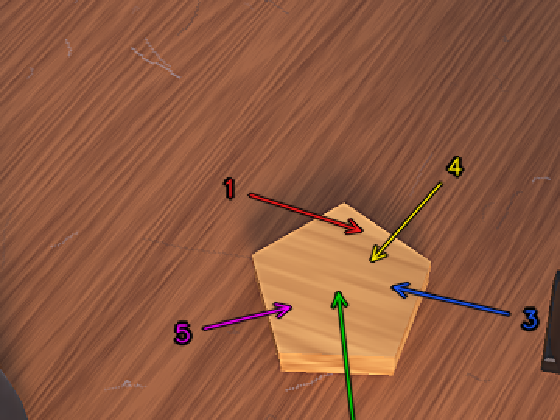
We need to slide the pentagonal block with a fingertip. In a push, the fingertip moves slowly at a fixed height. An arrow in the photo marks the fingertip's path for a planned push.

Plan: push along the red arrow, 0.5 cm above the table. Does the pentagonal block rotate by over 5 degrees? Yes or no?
Yes
